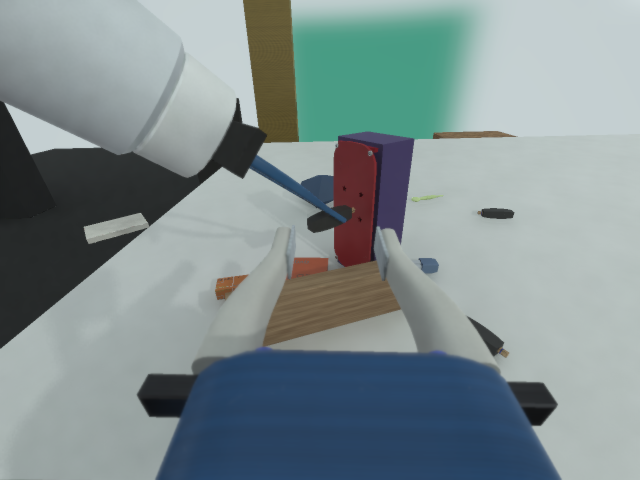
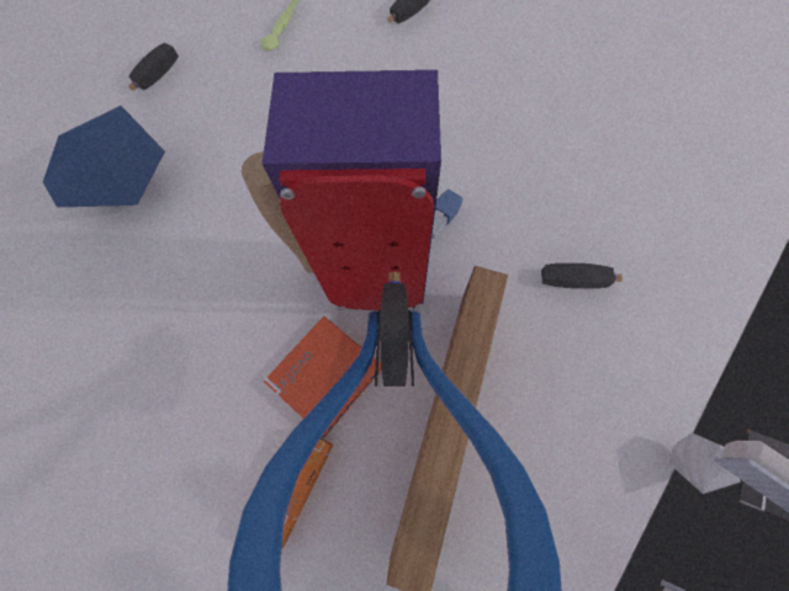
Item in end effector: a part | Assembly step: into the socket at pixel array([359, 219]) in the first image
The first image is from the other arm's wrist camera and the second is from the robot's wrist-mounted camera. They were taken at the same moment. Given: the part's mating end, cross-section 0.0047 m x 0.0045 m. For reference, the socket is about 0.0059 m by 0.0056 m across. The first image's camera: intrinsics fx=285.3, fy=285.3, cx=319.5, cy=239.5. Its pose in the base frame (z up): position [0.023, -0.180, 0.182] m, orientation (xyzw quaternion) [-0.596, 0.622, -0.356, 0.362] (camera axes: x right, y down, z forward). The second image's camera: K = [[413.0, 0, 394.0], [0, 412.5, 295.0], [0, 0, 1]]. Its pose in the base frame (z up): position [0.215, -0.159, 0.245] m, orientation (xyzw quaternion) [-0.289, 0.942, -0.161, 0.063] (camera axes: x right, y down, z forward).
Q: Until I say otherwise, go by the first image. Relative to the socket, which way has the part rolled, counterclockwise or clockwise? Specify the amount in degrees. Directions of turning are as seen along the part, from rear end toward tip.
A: Unclear from this view: somewhere between 26° clockwise and 19° counterclockwise. A closer look or another angle would help.
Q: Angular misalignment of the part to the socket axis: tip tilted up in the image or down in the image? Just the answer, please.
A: Up
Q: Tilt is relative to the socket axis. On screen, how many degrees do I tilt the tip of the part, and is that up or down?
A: 2°, down
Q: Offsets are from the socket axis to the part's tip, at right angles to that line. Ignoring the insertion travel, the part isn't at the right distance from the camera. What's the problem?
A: It's too close to the camera.
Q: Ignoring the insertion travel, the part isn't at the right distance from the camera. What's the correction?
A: Move it farther from the camera.
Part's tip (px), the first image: (353, 209)
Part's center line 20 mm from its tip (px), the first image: (336, 216)
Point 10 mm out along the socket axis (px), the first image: (351, 222)
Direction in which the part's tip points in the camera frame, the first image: [0.81, -0.33, 0.49]
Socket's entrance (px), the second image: (395, 268)
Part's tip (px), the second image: (394, 273)
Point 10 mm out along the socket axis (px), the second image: (395, 288)
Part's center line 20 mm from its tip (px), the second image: (394, 318)
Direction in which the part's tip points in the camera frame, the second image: [0.00, -0.95, 0.31]
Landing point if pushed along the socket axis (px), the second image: (394, 257)
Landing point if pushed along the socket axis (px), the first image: (360, 207)
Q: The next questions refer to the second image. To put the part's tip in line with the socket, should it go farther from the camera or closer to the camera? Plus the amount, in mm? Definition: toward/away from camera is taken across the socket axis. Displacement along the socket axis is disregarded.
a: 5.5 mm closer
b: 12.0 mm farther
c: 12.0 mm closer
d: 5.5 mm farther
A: b
